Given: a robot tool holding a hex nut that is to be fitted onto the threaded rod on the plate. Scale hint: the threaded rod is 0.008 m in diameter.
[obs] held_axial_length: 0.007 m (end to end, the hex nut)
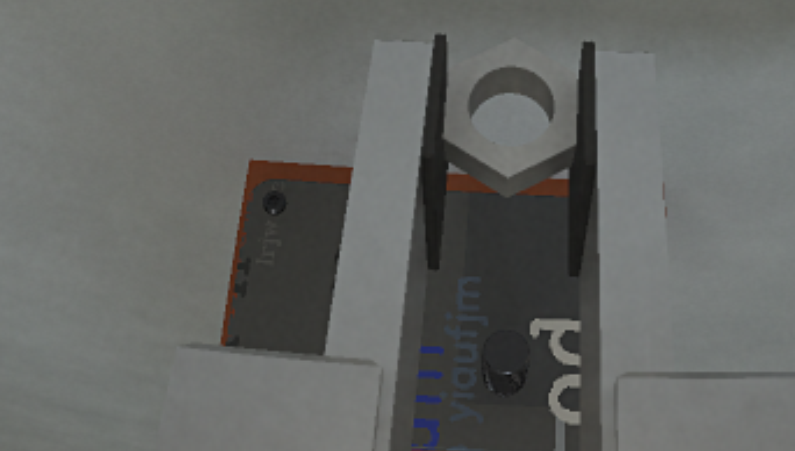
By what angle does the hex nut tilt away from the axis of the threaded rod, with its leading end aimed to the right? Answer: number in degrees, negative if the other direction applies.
0

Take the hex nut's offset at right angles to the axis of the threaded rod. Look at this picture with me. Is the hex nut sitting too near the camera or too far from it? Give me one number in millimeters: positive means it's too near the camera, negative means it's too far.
-3.0 mm

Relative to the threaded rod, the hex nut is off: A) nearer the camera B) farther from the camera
B

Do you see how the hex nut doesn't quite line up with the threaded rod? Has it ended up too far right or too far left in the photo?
It's ended up too far left.

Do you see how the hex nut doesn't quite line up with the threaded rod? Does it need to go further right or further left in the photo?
It needs to go further right.

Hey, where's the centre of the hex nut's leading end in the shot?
(510, 130)

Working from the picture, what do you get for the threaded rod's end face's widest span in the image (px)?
47

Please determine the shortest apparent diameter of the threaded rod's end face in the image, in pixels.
44

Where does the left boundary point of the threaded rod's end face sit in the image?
(482, 349)

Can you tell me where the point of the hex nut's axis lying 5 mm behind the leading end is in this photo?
(511, 112)

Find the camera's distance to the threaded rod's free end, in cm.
17.8 cm

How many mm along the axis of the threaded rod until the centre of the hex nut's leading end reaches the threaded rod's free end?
73.4 mm

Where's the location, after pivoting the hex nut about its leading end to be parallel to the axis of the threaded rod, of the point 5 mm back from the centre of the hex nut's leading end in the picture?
(511, 107)

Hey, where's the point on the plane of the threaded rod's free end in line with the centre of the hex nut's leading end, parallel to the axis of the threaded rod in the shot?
(498, 333)
